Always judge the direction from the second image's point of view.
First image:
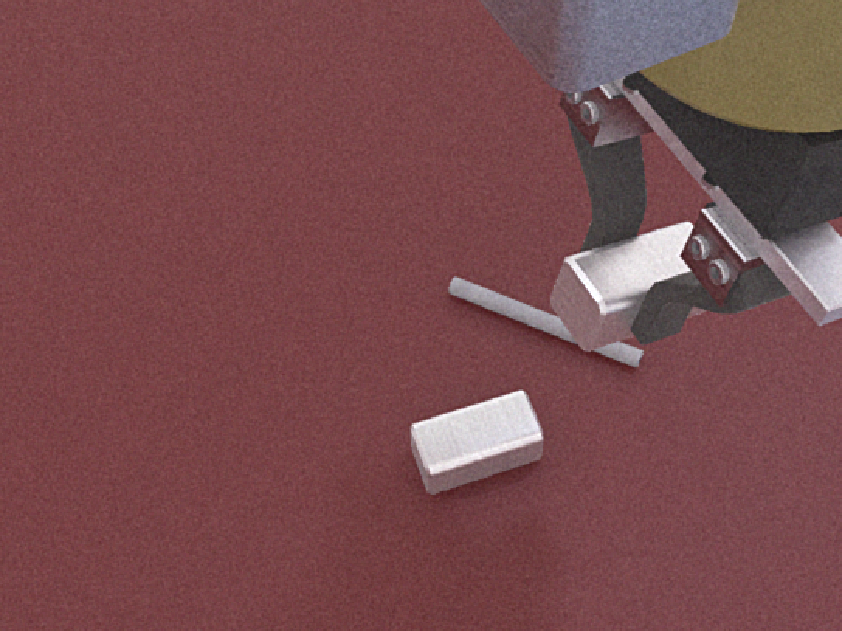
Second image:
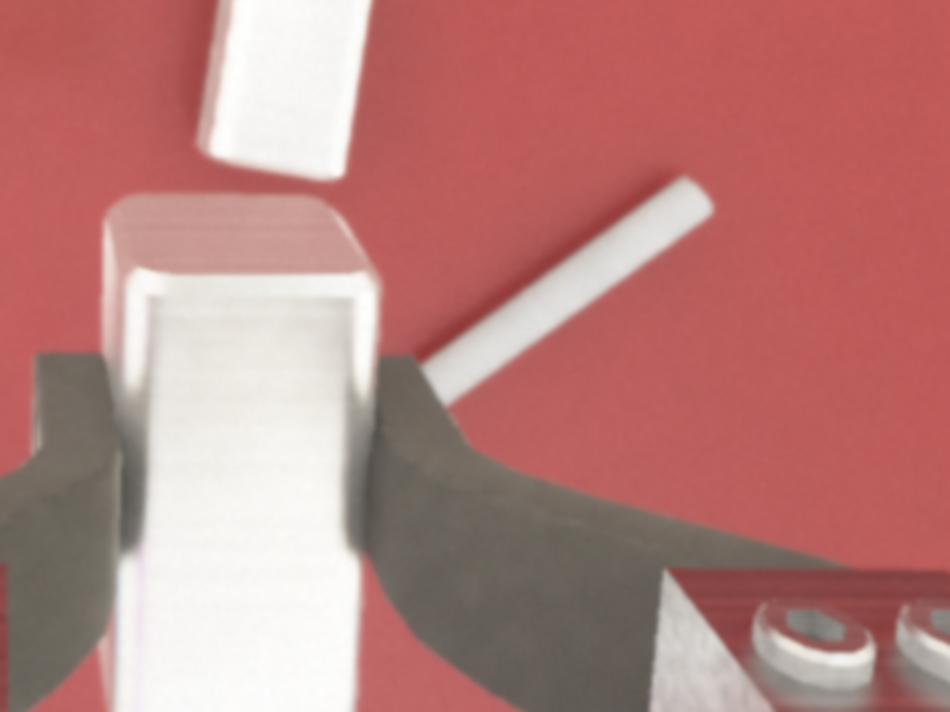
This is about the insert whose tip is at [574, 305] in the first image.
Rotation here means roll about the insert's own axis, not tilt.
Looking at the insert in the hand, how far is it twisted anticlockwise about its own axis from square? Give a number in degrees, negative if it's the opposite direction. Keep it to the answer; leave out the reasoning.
0
